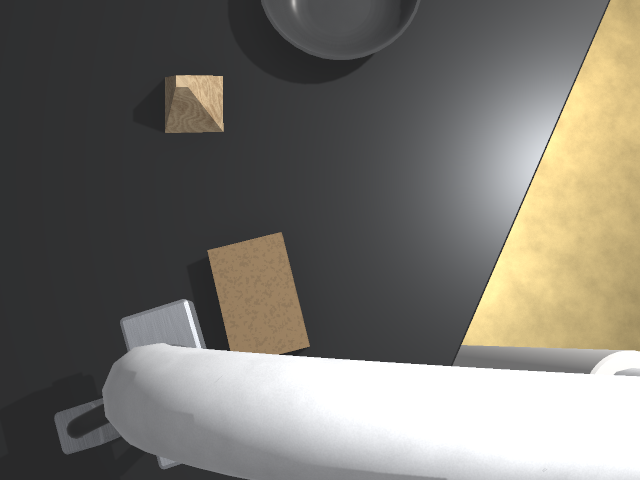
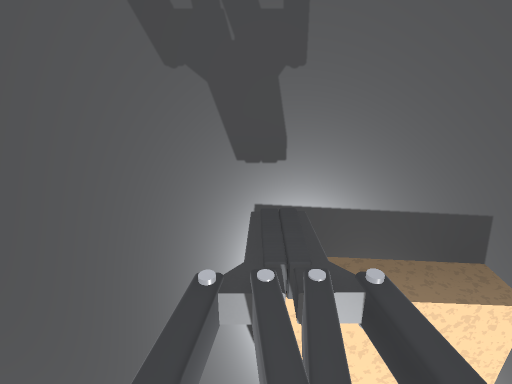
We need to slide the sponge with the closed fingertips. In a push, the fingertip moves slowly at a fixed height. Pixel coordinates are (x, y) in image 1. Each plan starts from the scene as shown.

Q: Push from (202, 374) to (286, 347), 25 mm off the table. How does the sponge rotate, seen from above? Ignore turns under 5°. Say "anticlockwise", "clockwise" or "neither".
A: anticlockwise

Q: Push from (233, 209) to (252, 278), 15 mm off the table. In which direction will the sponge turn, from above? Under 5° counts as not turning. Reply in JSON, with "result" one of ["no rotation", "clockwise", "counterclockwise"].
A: {"result": "no rotation"}

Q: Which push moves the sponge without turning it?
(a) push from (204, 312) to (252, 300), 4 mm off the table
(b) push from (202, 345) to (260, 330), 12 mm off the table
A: (a)

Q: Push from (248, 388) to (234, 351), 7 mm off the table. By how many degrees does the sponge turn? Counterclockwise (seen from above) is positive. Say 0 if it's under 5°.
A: -13

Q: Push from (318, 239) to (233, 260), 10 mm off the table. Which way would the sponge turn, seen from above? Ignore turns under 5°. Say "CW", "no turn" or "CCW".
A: CCW

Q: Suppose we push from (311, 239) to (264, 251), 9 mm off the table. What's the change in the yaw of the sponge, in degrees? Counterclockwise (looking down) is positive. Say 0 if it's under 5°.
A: 18

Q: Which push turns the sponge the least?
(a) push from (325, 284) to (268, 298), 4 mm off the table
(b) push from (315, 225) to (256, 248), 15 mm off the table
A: (a)

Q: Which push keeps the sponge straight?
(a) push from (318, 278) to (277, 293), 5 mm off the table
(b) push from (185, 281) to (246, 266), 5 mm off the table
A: (a)
